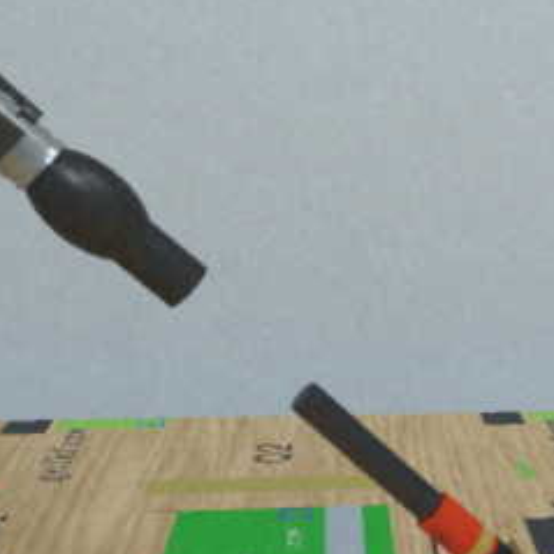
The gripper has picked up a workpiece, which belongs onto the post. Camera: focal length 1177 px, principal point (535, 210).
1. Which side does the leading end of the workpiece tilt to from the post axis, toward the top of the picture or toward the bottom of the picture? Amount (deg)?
Up, 2°
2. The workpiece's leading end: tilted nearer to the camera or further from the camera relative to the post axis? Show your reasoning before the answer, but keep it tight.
If it were straight, the workpiece would be seen about 84° from end-on
It's seen about 79° from end-on
Its tail end leans 84 - 79 = 5° nearer to the camera, so its leading end points further from the camera
So: Further
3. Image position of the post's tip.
(301, 394)
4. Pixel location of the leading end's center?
(189, 287)
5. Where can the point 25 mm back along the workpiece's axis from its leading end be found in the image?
(130, 239)
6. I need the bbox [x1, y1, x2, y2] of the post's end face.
[291, 382, 312, 406]
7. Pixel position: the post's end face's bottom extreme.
(291, 405)
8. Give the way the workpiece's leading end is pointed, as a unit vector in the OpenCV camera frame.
[0.66, 0.66, 0.35]
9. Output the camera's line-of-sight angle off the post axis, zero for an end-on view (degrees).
76°
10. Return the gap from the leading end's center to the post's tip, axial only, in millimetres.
53.9 mm
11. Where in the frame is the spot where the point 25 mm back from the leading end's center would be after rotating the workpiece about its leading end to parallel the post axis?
(131, 236)
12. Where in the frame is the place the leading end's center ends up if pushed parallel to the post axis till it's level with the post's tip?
(307, 391)
